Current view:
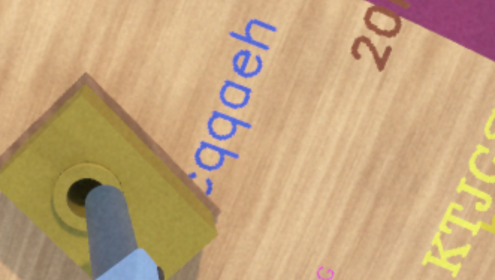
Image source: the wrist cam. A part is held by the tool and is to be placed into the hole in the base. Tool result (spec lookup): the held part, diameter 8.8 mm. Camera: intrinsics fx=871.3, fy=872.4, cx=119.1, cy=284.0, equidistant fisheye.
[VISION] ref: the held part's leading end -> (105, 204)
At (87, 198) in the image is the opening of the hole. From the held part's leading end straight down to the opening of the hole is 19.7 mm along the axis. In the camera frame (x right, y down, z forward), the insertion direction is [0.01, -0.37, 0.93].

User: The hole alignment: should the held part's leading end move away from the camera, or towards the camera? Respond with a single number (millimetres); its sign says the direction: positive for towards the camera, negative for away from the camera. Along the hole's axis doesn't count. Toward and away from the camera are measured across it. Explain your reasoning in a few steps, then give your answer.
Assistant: Tip at (105, 204), hole at (87, 198)
Gap along the axis ≈ 19.7 mm
Pushed straight in, it lands at (107, 180)
Its miss has a component of 20.4 px towards the camera
Scale that way ≈ 4.14 px/mm
Offset = 20.4 / 4.14 = 4.9 mm
Final answer: -4.9
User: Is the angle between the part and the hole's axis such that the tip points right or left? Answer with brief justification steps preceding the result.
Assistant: Tip at (105, 204)
30 mm back along its center line: (114, 253)
If it were straight, that would be at (101, 251)
The difference has a component of 13.5 px right
At about 5.61 px/mm, that's 13.5 / 5.61 = 2.4 mm
Its tail end leans asin(2.4 / 30) = 5° that way, so its tip points left
Final answer: left
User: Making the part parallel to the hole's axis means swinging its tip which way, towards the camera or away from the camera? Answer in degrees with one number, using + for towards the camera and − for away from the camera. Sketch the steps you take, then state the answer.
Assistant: Tip at (105, 204)
30 mm back along its center line: (114, 253)
If it were straight, that would be at (101, 251)
The difference has a component of 1.1 px away from the camera
At about 5.3 px/mm, that's 1.1 / 5.3 = 0.2 mm
Its tail end leans asin(0.2 / 30) = 0° that way
Final answer: 0
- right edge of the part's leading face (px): (123, 206)
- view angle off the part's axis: 17 degrees
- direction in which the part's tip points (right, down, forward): [-0.07, -0.38, 0.92]
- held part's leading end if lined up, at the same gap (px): (83, 223)
